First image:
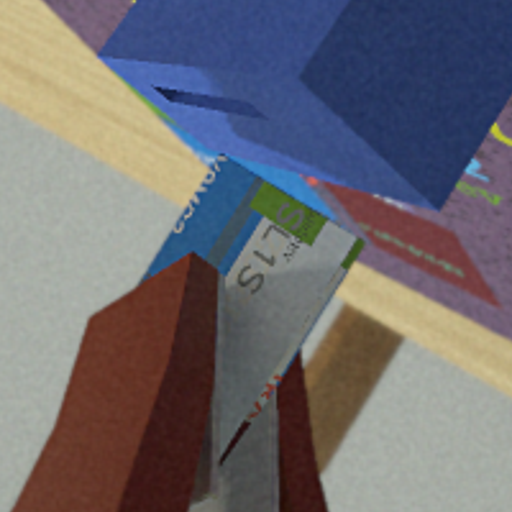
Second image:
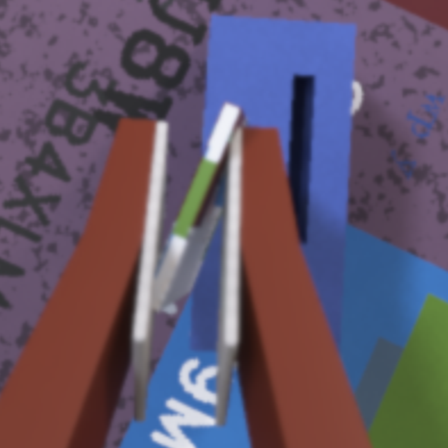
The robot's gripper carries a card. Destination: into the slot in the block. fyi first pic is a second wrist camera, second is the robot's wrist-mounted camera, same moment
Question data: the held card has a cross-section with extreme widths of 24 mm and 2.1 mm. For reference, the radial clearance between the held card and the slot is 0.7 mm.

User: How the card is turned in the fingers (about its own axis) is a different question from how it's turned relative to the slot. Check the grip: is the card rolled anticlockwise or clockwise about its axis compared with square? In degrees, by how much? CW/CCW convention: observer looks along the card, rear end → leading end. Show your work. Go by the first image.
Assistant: Across its leading end, its midline runs from (224, 155) to (362, 239)
Square in the fingers, that would run from (245, 168) to (341, 225)
So it's rolled about 19° clockwise
So: 19° clockwise

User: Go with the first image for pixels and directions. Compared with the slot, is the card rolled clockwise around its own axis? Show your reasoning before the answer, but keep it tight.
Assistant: Across its leading end, its midline runs from (224, 155) to (362, 239)
Matched to the slot, that would run from (245, 168) to (341, 225)
So it's rolled about 19° clockwise
So: Yes

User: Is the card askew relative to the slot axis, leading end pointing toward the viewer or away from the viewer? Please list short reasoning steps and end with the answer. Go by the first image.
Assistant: If it were straight, the card would be seen about 79° from end-on
It's seen about 89° from end-on
Its rear end leans 89 - 79 = 10° away from the viewer, so its leading end points toward the viewer
So: Toward

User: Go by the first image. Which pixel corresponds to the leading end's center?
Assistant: (288, 194)

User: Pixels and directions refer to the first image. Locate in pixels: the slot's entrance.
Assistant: (205, 101)

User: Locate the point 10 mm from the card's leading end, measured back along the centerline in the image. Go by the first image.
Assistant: (243, 265)

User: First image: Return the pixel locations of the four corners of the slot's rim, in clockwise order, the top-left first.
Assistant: (151, 86), (248, 101), (269, 120), (169, 101)

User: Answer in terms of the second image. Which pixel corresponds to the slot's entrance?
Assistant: (299, 158)

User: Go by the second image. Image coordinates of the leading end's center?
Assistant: (216, 209)

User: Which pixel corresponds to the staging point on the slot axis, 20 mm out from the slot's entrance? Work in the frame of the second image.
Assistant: (316, 169)

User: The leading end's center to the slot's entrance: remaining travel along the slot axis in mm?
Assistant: 3.8 mm

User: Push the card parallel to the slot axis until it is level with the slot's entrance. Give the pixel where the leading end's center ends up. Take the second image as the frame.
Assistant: (216, 205)

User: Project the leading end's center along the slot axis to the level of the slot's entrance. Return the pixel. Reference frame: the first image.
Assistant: (305, 167)

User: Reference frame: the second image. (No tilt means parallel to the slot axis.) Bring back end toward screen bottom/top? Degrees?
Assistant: Toward screen bottom, 8°

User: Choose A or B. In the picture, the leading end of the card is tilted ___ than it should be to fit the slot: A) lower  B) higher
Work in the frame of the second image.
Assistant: A
